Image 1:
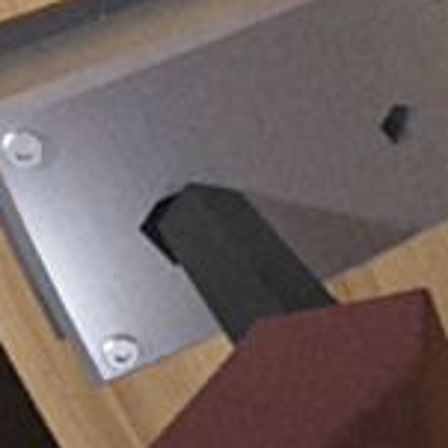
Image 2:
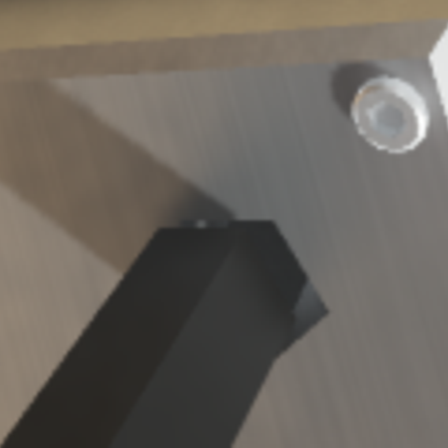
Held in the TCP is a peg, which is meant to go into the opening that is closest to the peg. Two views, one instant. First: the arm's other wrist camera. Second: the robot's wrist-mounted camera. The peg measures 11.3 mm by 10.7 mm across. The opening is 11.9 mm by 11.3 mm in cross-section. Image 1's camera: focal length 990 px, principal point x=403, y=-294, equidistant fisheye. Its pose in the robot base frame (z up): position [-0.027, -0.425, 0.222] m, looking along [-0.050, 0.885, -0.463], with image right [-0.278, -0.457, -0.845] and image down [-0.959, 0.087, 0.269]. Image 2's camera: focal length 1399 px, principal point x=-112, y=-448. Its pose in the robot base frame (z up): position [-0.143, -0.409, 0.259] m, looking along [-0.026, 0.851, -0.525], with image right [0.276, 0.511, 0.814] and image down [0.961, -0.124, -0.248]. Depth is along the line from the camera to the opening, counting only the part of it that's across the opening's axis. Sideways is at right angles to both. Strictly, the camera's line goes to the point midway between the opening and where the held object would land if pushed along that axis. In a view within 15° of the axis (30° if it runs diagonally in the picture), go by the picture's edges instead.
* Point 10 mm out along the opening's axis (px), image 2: x=203, y=366
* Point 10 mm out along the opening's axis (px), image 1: x=211, y=256
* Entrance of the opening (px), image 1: x=187, y=223
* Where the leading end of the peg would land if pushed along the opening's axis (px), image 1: x=201, y=217
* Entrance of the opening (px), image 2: x=245, y=284
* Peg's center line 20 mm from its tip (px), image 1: x=258, y=294
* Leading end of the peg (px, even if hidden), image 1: x=202, y=218
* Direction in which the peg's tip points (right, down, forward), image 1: [-0.47, 0.04, 0.88]
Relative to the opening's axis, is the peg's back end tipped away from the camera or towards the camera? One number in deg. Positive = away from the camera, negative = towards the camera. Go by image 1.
2
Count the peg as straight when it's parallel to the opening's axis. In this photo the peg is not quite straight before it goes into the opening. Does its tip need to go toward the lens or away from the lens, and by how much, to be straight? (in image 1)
Away from the lens, 2°
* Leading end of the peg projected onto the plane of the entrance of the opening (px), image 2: x=221, y=283
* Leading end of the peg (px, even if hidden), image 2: x=220, y=286
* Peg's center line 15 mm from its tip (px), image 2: x=148, y=404
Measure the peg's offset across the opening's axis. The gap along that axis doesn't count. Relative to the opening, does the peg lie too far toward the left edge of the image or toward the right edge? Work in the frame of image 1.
It lies too far toward the right edge.
